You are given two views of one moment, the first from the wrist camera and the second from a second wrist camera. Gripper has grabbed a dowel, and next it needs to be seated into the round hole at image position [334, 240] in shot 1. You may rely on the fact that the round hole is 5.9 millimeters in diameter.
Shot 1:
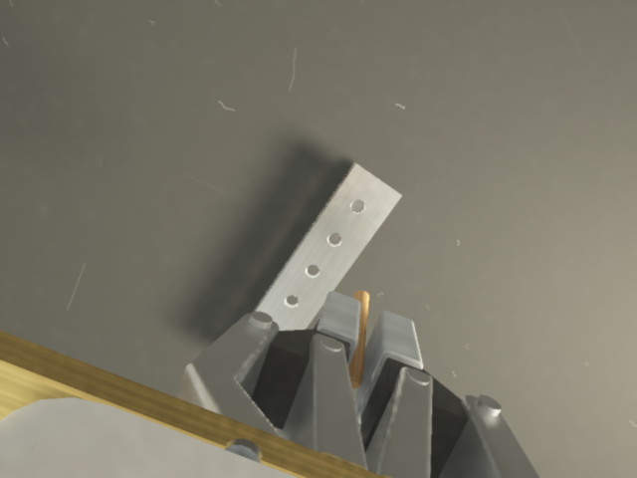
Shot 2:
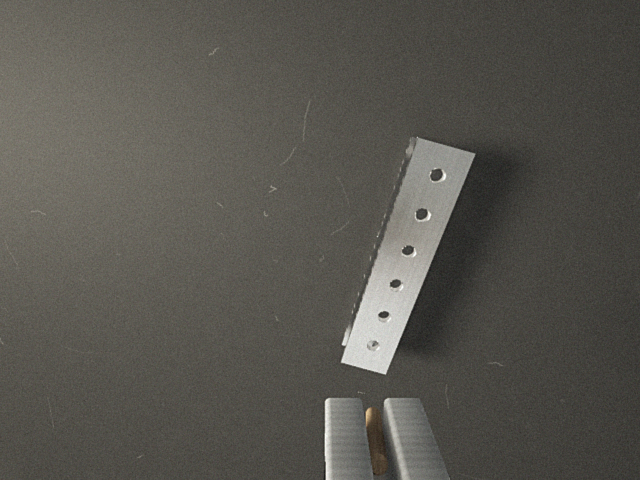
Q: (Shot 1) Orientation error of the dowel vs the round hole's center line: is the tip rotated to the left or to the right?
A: right

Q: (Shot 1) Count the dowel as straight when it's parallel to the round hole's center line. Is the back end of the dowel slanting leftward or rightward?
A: It slants leftward.

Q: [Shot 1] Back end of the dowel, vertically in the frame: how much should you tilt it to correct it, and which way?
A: 27°, up

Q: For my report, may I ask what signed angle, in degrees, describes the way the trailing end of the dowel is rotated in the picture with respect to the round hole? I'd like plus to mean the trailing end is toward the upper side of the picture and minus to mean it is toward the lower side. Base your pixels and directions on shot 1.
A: -27°

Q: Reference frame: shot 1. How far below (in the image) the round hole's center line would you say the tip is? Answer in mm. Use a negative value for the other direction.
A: 4.0

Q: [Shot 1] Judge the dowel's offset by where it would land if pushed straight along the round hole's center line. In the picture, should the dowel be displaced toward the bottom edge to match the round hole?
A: No

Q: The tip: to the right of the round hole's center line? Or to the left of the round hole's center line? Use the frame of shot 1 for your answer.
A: right

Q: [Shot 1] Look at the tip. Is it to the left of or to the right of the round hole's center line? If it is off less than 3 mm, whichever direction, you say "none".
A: right
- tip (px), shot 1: x=361, y=294
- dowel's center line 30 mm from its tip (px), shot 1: x=353, y=377
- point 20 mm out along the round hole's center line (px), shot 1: x=334, y=250
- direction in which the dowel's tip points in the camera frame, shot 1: [0.14, -0.65, 0.75]
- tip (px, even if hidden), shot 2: x=373, y=414
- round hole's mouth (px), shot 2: x=384, y=316
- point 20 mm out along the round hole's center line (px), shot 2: x=388, y=341
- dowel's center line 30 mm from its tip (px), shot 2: x=377, y=461
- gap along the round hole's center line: 60.7 mm
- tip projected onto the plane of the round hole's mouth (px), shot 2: x=365, y=314
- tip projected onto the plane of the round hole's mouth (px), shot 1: x=353, y=248

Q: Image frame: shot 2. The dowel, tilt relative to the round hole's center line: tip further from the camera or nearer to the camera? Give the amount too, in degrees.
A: further, 27°

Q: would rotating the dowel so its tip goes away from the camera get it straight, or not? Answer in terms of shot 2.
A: no
